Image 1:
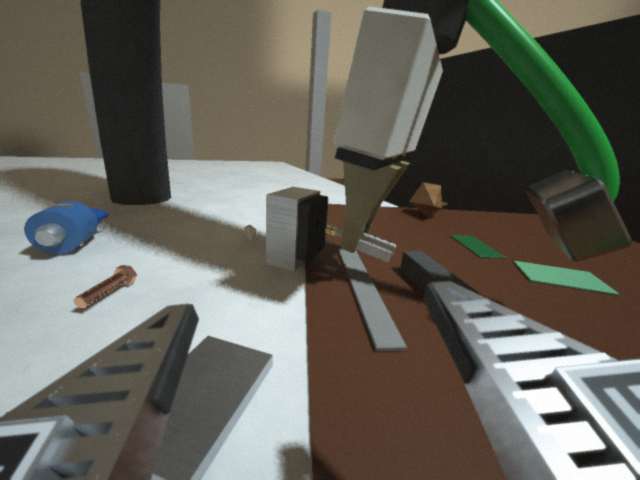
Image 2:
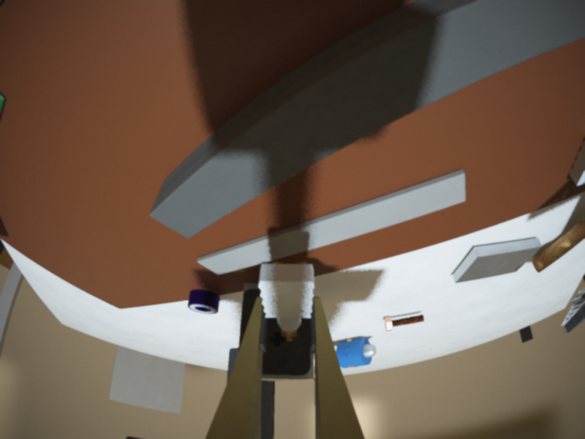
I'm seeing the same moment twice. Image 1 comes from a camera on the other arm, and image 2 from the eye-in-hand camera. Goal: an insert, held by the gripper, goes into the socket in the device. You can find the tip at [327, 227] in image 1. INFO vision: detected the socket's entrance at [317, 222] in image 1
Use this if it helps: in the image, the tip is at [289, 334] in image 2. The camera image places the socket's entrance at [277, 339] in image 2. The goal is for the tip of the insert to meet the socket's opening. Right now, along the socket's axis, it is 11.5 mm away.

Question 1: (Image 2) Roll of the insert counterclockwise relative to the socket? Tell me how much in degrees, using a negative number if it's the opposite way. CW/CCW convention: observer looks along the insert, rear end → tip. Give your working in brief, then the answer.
Across its tip, its midline runs from [282, 334] to [296, 334]
Matched to the socket, that would run from [282, 334] to [296, 334]
So it's rolled about 0°
Answer: 0
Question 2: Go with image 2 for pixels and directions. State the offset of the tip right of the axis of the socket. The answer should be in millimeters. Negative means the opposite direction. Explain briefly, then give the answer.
Tip at [289, 334], socket at [277, 339]
Gap along the axis ≈ 11.5 mm
Pushed straight in, it lands at [290, 339]
Its miss has a component of 13.3 px right
Scale that way ≈ 1.86 px/mm
Offset = 13.3 / 1.86 = 7.2 mm
Answer: 7.2
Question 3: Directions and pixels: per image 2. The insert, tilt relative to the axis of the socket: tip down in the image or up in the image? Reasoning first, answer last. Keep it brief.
Tip at [289, 334]
50 mm back along its center line: [286, 278]
If it were straight, that would be at [284, 301]
The difference has a component of 23.5 px up in the image
At about 2.75 px/mm, that's 23.5 / 2.75 = 8.5 mm
Its rear end leans asin(8.5 / 50) = 10° that way, so its tip points down in the image
Answer: Down
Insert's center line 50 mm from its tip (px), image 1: [388, 251]
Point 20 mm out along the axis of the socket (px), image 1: [340, 227]
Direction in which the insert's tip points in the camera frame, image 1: [-0.88, -0.36, 0.30]
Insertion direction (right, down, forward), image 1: [-0.91, -0.20, 0.36]
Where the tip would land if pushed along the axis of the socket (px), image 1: [313, 225]
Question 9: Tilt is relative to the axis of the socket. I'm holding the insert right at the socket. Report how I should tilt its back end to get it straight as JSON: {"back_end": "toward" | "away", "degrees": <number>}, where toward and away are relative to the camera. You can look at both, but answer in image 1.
{"back_end": "toward", "degrees": 3}
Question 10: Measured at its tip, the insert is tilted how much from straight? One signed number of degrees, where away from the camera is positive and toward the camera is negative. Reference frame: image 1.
-3°
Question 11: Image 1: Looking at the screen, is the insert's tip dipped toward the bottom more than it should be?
No
